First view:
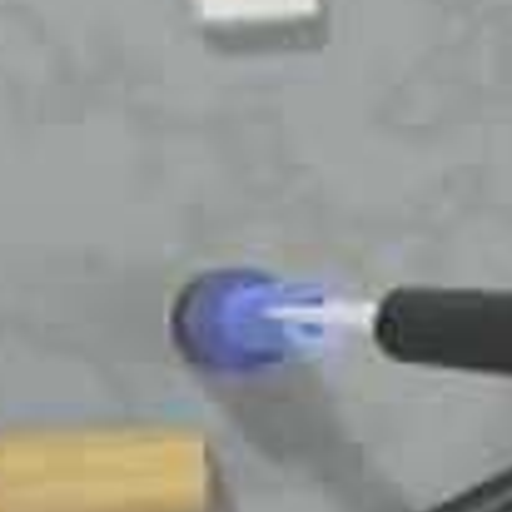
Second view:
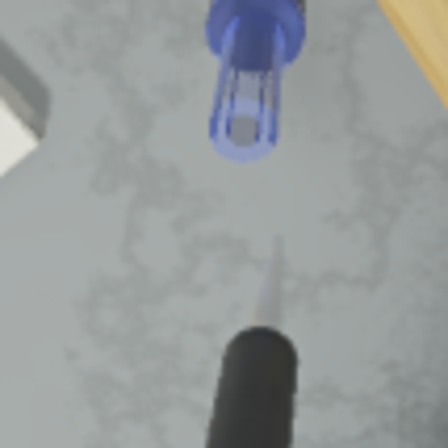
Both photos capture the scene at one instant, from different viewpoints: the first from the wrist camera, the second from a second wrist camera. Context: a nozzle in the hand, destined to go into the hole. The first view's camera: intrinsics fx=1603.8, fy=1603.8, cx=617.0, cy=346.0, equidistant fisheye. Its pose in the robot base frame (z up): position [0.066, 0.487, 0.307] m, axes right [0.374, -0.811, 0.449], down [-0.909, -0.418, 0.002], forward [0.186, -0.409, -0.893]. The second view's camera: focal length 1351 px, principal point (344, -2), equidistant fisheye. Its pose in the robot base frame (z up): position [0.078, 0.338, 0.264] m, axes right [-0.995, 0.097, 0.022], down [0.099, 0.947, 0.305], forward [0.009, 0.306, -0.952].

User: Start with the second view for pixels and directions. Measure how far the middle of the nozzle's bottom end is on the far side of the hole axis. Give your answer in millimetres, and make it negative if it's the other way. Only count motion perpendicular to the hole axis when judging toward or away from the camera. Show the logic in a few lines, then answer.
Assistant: The second view: tip at (278, 238), hole at (243, 130)
The first view: tip at (269, 312), hole at (314, 315)
Let g be the gap along the axis, d the offset away from the second view's camera, and s the offset to the right in the second view
s ≈ 7.0 mm
In the second view it looks 16.0 mm out along the axis: 0.4 g + 0.92 d - 0.04 s = 16.0
In the first view it looks -6.6 mm out along the axis: 0.27 g - 0.74 d - 0.61 s = -6.6
Solving: g = 18.2 mm, d = 9.8 mm
So: +9.8
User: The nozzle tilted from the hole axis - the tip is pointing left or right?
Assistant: Right
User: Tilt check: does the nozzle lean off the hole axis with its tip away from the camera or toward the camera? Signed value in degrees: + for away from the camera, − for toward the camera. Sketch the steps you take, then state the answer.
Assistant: If it were straight, the nozzle would be seen about 28° from end-on
It's seen about 20° from end-on
Its back end leans 28 - 20 = 8° toward the camera, so its tip points away from the camera
So: +8
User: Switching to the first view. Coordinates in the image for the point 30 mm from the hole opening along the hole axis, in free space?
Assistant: (372, 312)
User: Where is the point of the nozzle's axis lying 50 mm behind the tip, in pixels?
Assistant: (425, 326)
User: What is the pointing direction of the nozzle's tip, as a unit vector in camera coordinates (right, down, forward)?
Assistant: [-0.56, -0.05, 0.82]
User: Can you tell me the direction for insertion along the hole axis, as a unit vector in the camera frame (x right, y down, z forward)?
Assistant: [-0.45, 0.00, 0.89]
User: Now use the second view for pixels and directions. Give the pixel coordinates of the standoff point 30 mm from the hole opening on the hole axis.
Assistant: (233, 212)
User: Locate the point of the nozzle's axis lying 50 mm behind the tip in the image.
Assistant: (258, 377)
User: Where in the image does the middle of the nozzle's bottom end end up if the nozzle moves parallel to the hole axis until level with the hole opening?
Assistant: (280, 187)
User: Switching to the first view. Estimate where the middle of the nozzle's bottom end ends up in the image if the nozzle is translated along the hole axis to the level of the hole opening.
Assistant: (241, 314)
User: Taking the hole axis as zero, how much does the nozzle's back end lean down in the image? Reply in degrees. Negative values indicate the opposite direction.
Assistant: +3
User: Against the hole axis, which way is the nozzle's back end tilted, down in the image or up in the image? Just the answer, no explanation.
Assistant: Down
